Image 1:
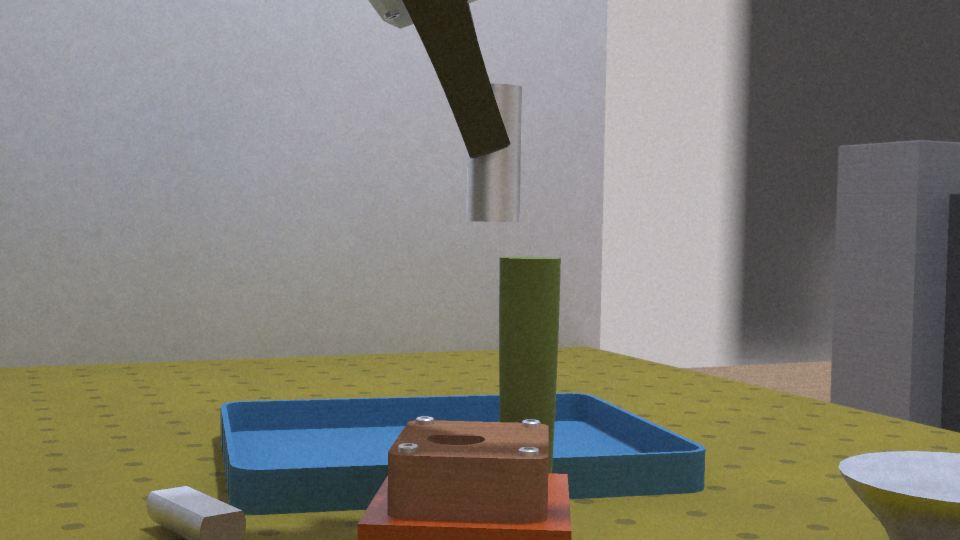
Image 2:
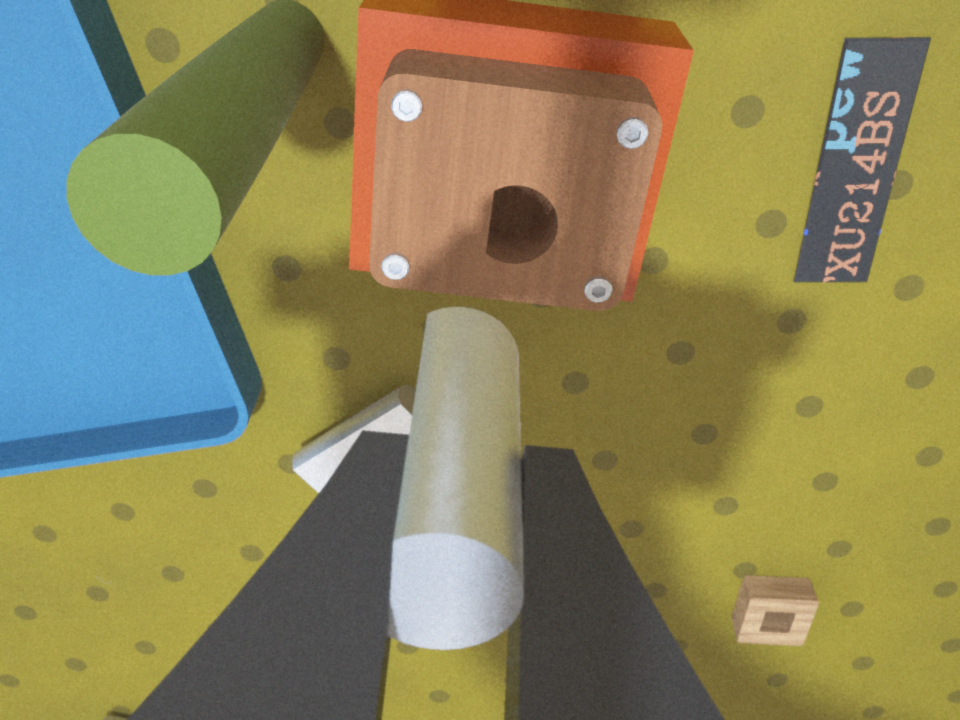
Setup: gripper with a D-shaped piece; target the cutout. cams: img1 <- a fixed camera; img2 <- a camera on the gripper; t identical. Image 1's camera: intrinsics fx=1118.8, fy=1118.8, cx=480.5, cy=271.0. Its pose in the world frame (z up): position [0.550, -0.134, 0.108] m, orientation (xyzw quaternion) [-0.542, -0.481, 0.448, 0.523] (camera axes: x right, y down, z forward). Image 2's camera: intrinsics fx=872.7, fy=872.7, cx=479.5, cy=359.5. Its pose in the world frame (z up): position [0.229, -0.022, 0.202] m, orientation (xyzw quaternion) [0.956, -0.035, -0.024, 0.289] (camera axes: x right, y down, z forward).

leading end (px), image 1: [493, 221]
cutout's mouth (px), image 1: [456, 438]
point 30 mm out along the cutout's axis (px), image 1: [457, 337]
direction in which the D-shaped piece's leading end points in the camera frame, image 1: [-0.02, 1.00, 0.05]
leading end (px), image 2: [458, 359]
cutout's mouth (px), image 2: [515, 225]
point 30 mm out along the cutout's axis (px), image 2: [516, 300]
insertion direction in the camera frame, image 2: [0.03, -0.55, 0.83]
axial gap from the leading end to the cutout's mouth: 0.064 m
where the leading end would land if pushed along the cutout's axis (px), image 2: [474, 176]
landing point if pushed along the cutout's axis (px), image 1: [489, 433]
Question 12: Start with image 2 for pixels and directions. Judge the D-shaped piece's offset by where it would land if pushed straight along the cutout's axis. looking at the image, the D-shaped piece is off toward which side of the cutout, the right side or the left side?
the left side
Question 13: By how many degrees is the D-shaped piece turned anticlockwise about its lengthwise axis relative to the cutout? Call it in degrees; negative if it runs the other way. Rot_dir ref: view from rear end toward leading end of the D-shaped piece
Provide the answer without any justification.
1
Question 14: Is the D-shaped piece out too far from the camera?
No
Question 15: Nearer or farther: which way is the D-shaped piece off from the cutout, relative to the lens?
Nearer
